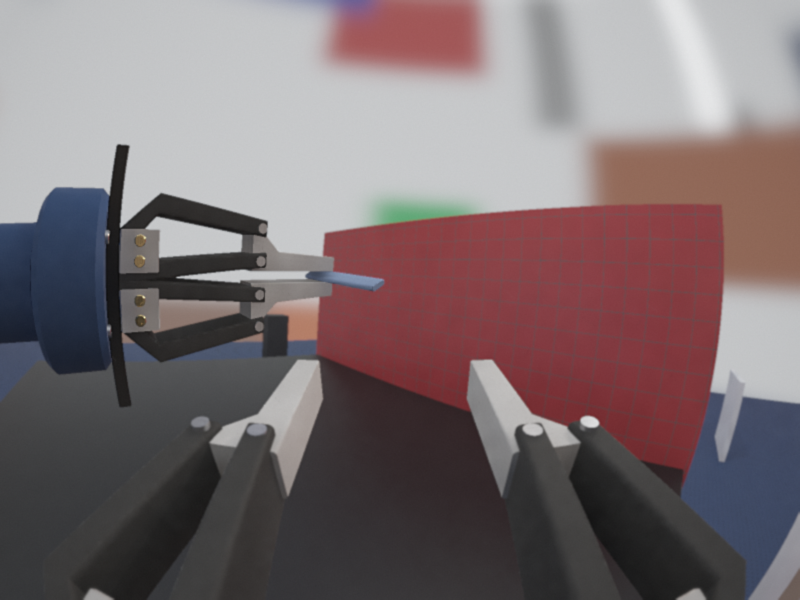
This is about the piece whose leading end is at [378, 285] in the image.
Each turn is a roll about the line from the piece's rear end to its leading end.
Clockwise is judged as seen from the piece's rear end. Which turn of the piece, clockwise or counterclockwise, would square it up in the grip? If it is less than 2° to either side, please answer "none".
Counterclockwise
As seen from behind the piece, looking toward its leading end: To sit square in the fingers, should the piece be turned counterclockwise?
Yes
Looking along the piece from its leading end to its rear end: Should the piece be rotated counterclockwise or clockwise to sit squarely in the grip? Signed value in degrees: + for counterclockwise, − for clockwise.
-28
